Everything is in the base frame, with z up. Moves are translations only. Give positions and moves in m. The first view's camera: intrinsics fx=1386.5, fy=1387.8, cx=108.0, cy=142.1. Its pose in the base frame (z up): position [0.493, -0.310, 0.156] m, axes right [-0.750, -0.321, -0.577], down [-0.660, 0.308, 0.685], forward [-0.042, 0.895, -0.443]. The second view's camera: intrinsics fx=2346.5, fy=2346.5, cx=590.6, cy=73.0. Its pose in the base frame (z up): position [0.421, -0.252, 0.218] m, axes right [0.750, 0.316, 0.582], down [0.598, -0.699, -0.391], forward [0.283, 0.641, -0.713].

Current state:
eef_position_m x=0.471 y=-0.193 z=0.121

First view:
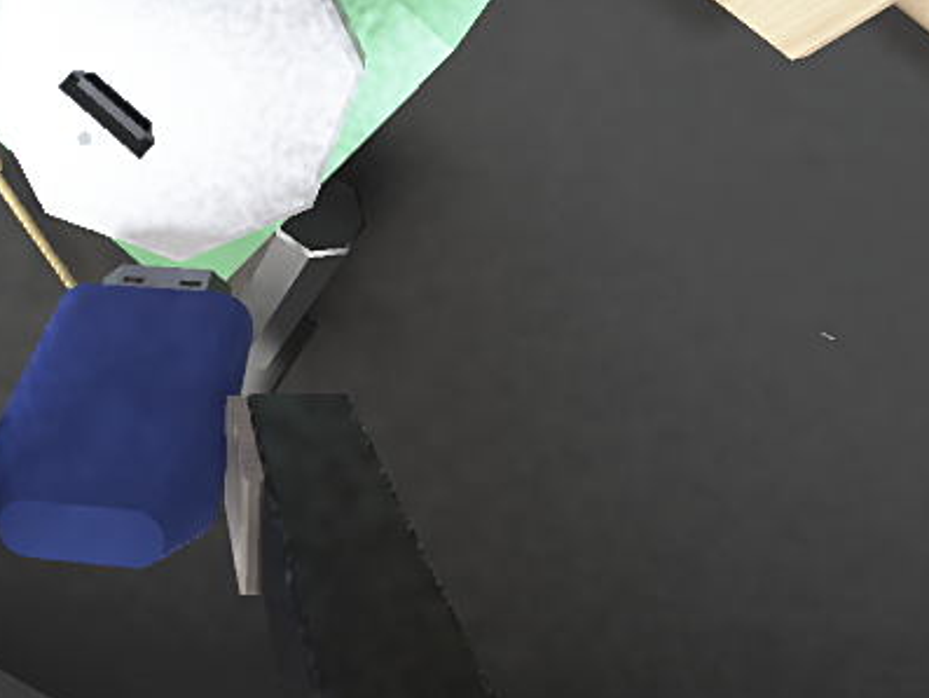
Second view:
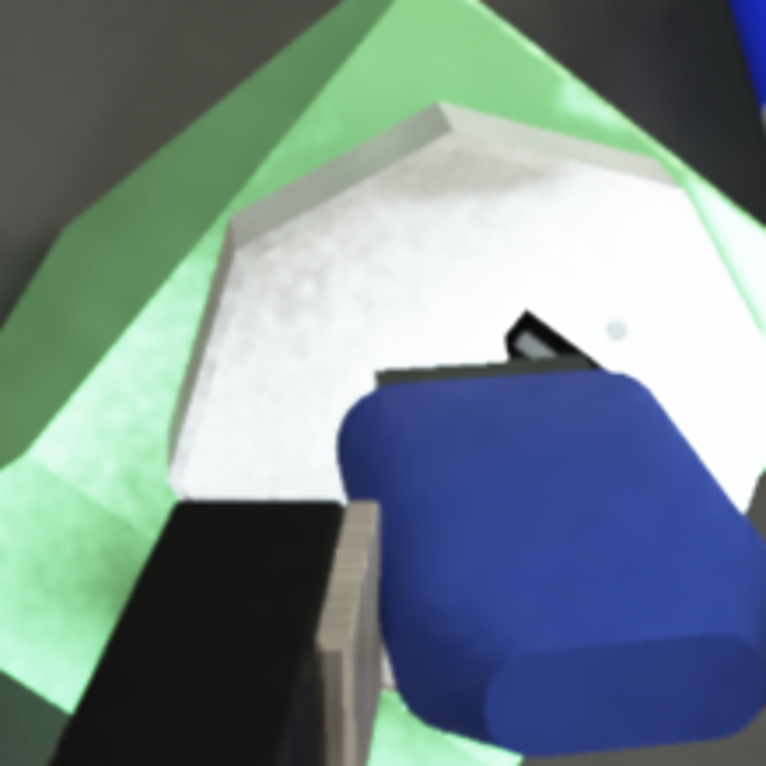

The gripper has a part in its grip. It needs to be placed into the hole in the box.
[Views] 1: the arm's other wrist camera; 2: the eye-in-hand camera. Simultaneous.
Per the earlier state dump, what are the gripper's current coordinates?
x=0.471 y=-0.193 z=0.121
